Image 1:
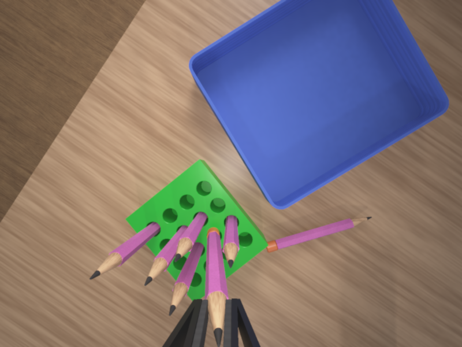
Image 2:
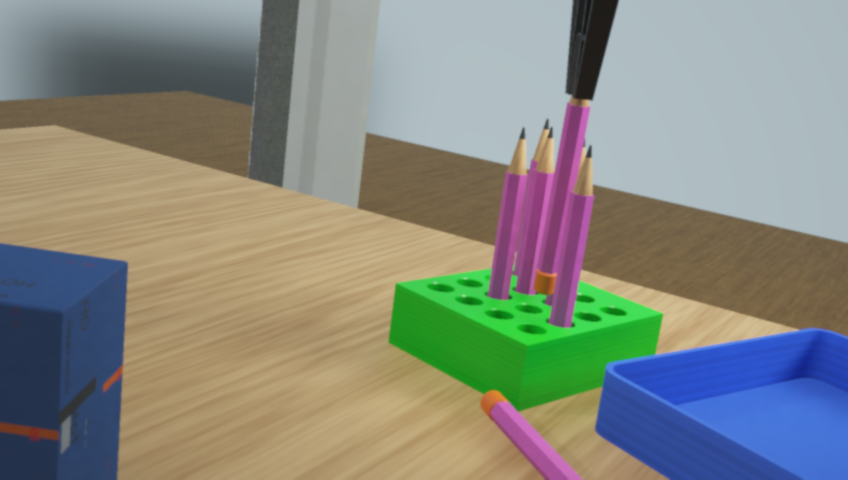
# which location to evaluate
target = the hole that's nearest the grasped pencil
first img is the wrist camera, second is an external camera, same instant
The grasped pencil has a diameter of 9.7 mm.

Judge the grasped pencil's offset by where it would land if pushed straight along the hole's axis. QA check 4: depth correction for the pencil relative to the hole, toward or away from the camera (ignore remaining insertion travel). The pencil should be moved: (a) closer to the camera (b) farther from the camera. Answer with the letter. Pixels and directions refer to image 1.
b
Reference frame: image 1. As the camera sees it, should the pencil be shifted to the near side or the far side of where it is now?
the far side
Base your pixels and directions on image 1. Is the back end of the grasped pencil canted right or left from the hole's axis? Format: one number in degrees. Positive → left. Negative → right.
-6
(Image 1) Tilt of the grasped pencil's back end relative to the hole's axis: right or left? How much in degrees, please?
right, 6°
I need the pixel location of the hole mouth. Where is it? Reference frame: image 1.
(214, 236)
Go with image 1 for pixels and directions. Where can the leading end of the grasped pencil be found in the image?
(213, 232)
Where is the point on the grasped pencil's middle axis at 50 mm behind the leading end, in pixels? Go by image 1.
(214, 261)
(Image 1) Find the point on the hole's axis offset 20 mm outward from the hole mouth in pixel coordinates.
(212, 245)
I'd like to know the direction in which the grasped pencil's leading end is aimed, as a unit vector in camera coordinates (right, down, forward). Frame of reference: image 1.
[-0.10, -0.04, 0.99]
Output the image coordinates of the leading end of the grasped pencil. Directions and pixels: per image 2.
(543, 291)
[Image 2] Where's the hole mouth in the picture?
(528, 308)
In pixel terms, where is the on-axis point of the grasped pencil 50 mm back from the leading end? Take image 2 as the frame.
(564, 183)
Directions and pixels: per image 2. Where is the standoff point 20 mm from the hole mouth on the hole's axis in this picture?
(535, 264)
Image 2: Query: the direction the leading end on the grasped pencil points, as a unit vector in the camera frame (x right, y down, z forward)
[-0.13, 0.92, 0.36]
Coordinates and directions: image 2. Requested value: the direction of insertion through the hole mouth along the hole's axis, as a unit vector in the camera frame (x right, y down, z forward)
[-0.12, 0.96, 0.26]
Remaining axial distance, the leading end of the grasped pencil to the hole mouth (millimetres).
8.3 mm
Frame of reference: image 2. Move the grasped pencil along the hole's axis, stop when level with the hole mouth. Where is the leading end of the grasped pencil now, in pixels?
(540, 309)
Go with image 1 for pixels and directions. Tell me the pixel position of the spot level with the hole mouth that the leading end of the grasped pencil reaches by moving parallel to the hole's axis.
(214, 229)
